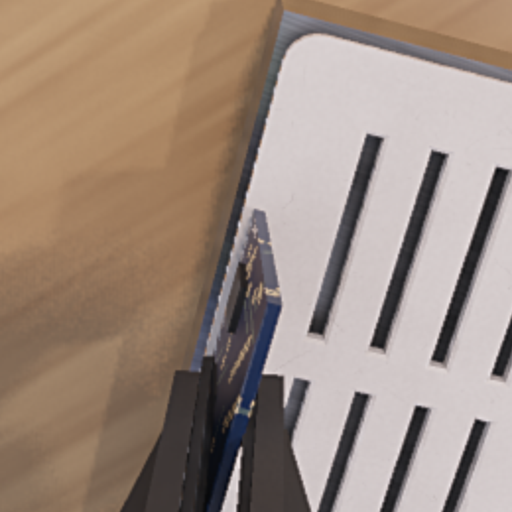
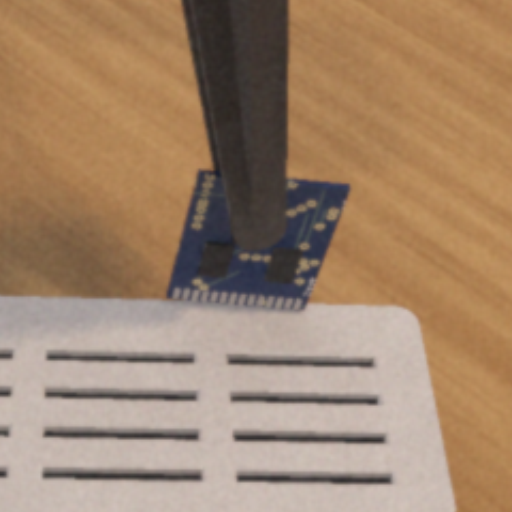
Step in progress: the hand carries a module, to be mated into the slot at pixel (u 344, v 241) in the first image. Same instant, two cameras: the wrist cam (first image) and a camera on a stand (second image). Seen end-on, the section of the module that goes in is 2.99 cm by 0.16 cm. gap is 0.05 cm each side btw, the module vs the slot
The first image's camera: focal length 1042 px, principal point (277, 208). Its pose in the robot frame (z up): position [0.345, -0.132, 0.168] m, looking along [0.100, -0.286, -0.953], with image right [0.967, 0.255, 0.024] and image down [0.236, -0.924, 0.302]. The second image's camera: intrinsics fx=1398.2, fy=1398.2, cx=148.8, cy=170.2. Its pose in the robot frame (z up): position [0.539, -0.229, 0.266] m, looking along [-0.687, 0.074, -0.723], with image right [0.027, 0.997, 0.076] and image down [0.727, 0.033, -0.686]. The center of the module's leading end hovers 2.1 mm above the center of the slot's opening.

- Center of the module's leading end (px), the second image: (235, 302)
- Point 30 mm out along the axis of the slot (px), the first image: (367, 330)
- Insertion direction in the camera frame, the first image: [-0.02, -0.30, 0.95]
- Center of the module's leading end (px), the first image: (230, 310)
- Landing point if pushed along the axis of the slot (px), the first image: (230, 304)
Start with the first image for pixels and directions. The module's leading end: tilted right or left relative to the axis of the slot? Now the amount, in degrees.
2° left
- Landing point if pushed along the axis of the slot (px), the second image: (234, 308)
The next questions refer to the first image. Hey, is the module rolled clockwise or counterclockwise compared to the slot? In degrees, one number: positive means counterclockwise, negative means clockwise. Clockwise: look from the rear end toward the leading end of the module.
-1
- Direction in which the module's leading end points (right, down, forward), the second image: [-0.15, 0.67, 0.73]
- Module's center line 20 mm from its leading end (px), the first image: (232, 365)
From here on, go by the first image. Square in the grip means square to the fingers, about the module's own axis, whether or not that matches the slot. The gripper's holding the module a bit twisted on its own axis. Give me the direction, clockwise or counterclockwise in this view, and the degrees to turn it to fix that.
Counterclockwise, 13°
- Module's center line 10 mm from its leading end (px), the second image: (244, 273)
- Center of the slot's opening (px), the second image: (300, 359)
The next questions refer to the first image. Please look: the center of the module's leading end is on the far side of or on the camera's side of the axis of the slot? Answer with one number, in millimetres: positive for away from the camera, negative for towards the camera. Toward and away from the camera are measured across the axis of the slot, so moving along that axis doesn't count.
8
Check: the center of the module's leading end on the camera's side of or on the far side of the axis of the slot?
Far side
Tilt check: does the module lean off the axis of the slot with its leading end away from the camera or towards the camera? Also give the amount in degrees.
4° away
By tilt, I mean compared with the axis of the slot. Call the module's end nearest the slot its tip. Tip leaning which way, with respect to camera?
Away from the camera.
